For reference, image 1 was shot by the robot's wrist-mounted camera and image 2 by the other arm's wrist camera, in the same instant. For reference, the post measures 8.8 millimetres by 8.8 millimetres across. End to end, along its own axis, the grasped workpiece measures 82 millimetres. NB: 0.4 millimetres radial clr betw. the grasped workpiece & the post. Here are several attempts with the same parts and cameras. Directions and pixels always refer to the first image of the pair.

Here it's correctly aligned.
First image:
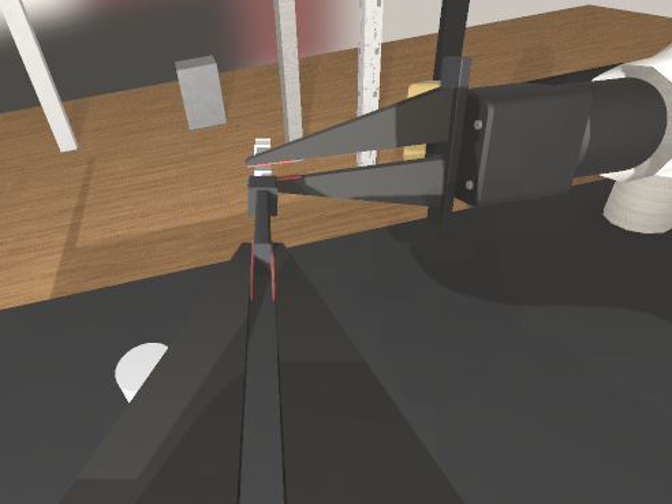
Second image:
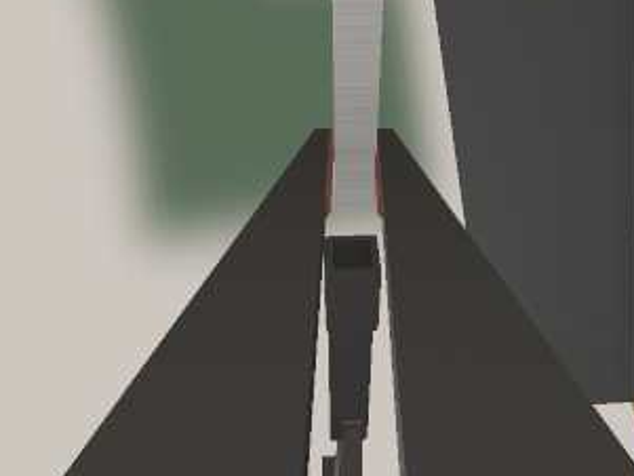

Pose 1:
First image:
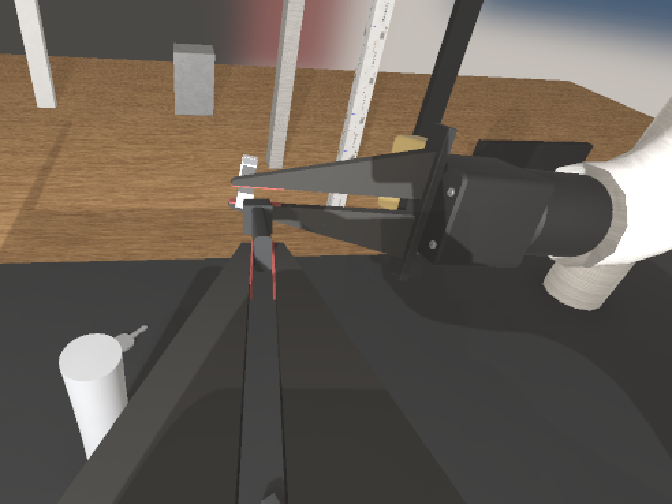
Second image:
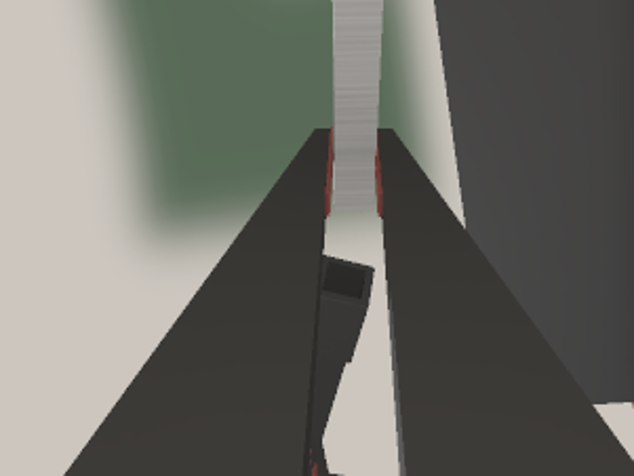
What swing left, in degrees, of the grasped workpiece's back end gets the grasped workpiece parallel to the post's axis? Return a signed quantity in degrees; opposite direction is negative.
1

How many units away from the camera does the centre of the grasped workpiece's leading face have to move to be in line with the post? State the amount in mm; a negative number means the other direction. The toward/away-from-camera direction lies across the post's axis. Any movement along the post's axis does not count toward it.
1.3

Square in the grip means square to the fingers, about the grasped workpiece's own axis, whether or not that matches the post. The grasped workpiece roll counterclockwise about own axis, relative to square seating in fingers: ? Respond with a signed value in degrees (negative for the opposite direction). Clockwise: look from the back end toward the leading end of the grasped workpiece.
0

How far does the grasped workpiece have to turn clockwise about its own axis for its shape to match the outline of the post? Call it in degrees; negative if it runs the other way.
12
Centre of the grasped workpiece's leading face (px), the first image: (256, 212)
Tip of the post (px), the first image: (244, 200)
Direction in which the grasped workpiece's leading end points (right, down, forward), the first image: [-0.01, -0.26, 0.97]
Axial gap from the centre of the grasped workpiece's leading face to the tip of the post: 20.2 mm

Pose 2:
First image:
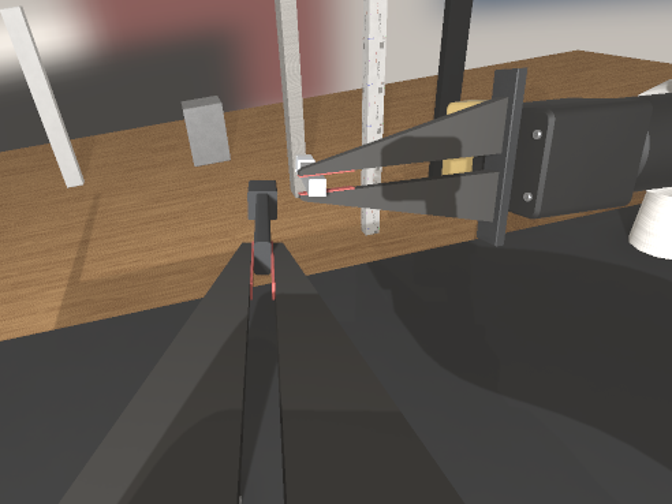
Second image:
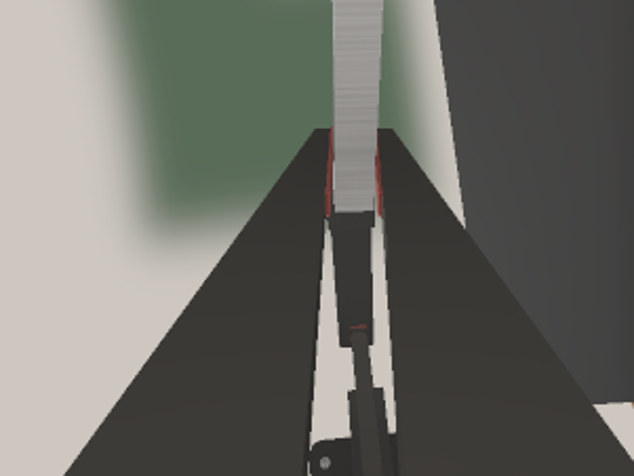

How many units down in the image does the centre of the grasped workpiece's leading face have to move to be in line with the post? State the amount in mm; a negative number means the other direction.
-0.7

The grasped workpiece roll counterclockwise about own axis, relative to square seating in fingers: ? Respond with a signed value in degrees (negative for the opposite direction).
0

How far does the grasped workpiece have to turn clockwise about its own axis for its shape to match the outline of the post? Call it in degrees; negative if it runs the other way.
0
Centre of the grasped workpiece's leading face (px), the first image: (262, 193)
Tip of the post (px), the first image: (317, 188)
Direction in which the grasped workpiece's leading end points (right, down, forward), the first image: [0.02, -0.39, 0.92]
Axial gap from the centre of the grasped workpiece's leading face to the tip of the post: 9.8 mm

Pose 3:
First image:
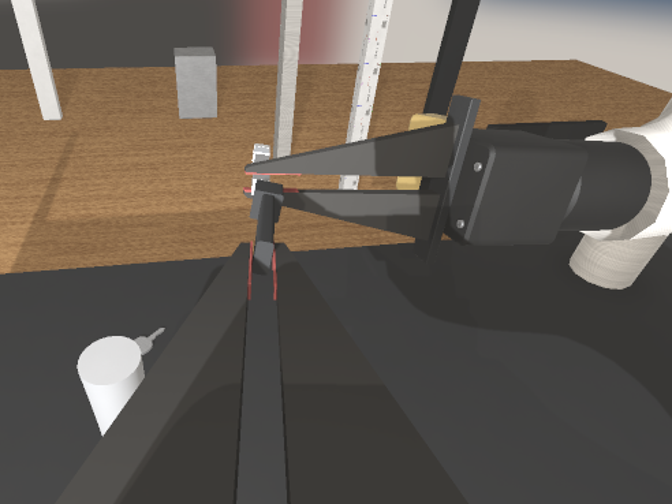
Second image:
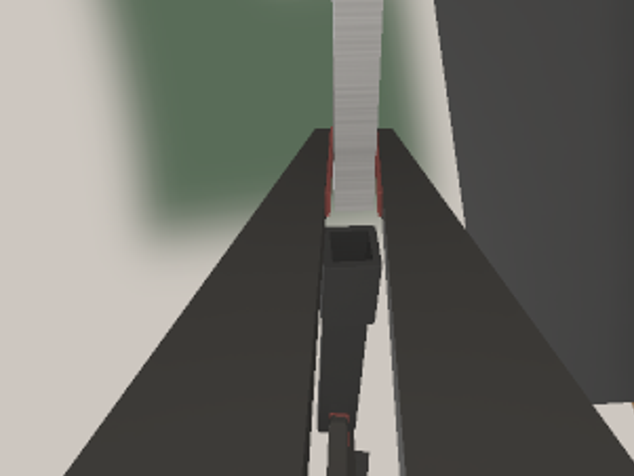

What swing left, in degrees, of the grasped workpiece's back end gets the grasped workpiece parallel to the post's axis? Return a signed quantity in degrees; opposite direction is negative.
-2

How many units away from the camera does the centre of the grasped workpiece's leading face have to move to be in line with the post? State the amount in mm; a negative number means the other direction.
0.0

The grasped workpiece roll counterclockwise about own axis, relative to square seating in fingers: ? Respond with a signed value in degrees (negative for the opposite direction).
-11

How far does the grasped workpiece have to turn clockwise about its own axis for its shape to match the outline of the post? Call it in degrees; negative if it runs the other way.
-2
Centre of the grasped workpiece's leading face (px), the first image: (267, 194)
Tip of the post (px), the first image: (260, 188)
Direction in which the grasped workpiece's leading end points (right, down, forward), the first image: [0.05, -0.38, 0.92]
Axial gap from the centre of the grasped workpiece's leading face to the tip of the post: 11.9 mm

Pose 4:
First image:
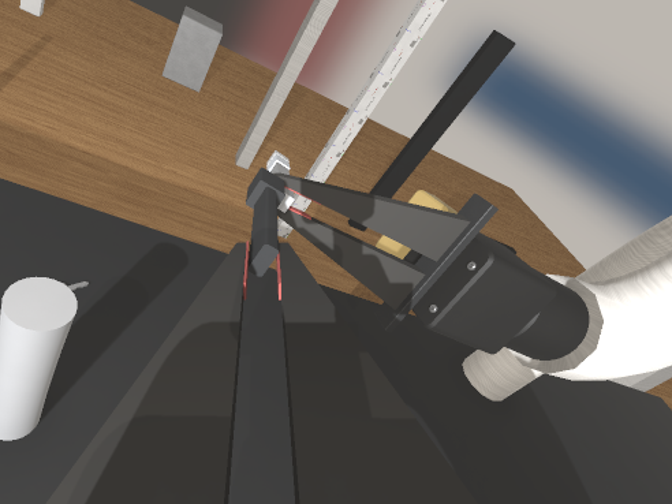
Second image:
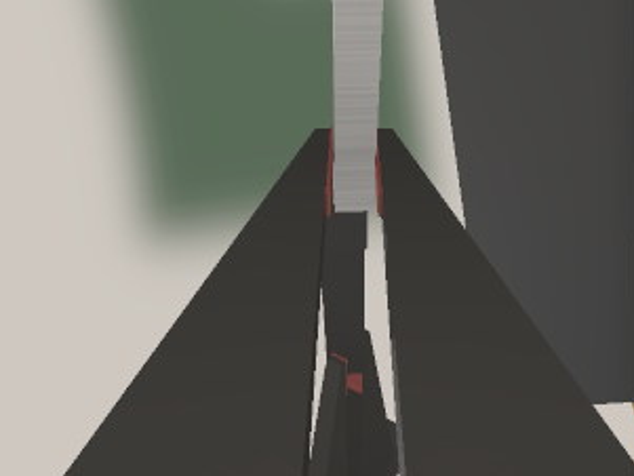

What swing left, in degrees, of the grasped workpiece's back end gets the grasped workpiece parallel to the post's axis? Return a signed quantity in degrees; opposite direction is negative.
-1

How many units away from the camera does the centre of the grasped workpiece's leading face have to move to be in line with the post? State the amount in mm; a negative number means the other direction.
9.9

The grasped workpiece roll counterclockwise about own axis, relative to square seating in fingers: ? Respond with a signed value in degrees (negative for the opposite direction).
-32

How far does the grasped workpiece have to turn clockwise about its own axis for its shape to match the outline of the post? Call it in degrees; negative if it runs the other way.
2
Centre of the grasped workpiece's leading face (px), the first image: (265, 184)
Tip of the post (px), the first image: (282, 201)
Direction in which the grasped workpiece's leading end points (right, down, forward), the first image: [0.04, -0.44, 0.89]
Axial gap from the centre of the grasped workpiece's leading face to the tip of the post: 1.0 mm

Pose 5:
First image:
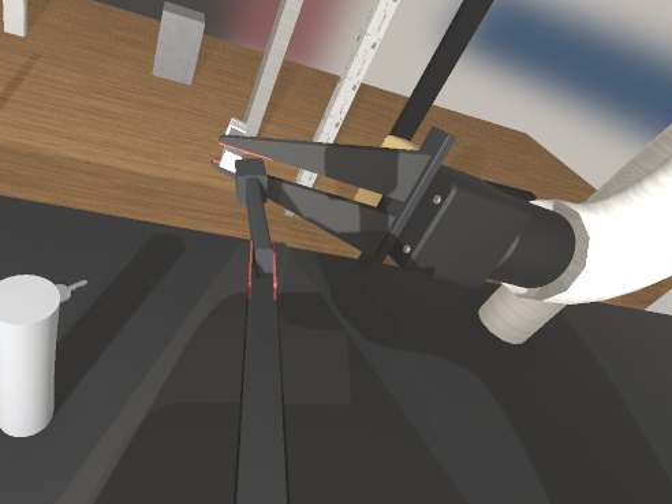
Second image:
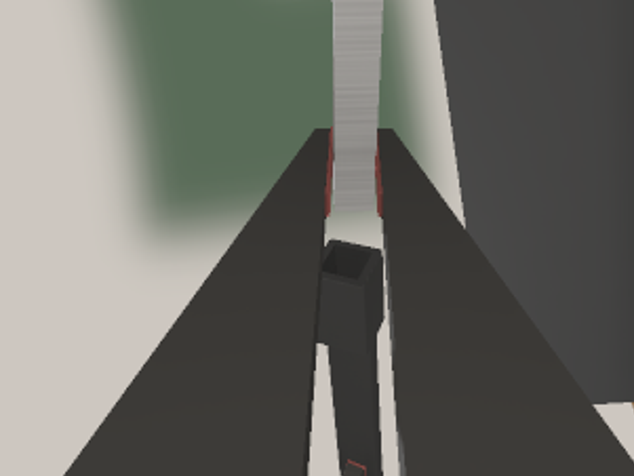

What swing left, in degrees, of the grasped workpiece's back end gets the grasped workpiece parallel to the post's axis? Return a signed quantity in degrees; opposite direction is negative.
4

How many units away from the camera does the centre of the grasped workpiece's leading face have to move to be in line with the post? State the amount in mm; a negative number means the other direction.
-1.0

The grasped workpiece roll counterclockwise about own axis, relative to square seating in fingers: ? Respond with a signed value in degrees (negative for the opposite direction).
0

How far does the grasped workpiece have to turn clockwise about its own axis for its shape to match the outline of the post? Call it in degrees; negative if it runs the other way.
25
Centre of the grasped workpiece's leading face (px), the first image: (249, 171)
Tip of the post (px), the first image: (230, 161)
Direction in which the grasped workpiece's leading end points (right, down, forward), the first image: [-0.06, -0.53, 0.85]
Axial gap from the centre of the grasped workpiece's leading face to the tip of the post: 10.7 mm
